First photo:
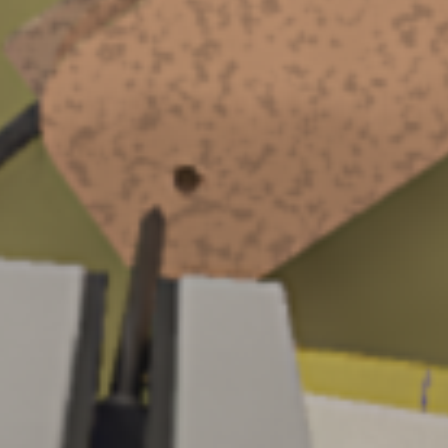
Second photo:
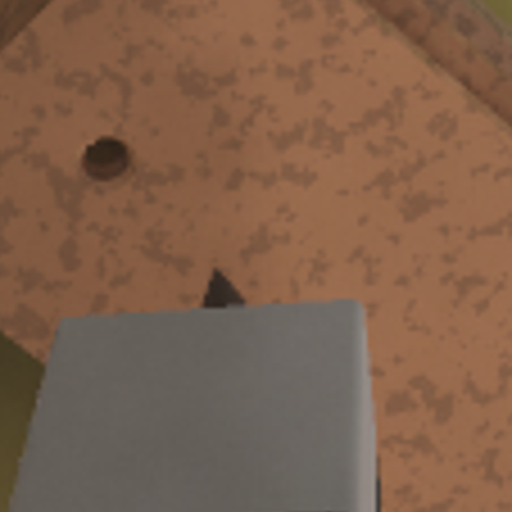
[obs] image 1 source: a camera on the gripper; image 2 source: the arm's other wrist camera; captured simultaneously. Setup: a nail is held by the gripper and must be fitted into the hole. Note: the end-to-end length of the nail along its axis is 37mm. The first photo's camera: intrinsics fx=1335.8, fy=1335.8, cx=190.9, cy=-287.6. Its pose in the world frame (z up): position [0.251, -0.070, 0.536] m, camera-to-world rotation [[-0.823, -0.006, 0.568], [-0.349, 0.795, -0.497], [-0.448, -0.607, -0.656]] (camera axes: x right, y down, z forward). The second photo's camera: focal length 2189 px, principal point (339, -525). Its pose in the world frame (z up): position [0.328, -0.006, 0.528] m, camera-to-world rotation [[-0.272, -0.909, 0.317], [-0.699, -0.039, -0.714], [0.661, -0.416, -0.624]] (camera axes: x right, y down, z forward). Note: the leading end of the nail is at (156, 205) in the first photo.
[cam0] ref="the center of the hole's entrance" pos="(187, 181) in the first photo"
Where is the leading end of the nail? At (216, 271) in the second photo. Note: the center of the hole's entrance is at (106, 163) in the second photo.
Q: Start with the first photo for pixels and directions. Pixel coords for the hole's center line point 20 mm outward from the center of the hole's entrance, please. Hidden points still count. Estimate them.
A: (187, 267)

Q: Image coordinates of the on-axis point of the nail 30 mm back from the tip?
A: (127, 386)

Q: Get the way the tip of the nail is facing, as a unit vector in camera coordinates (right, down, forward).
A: [0.05, -0.09, 0.99]

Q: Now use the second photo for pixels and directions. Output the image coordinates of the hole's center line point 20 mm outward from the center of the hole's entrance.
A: (129, 345)

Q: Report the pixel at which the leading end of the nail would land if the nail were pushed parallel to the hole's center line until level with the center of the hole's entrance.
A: (182, 104)

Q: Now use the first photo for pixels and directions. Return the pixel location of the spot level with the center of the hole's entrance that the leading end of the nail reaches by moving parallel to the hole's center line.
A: (161, 130)

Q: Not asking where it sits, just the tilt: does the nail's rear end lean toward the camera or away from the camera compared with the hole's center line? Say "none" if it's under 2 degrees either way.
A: none

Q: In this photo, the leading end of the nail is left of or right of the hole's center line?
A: left

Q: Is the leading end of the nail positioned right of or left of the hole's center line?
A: left

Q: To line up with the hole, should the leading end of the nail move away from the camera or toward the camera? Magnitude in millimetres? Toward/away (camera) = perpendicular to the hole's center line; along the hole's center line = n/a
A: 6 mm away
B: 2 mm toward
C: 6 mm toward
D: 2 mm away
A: A

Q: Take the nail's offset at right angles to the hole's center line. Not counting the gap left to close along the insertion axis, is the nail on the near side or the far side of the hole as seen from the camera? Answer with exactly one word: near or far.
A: near

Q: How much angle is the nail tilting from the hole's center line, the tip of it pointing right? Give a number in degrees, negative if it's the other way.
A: 3

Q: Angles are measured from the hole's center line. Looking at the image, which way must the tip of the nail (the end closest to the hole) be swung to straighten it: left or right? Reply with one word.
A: left

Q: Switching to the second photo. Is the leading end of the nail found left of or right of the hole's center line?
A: right

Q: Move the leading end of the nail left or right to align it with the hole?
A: left
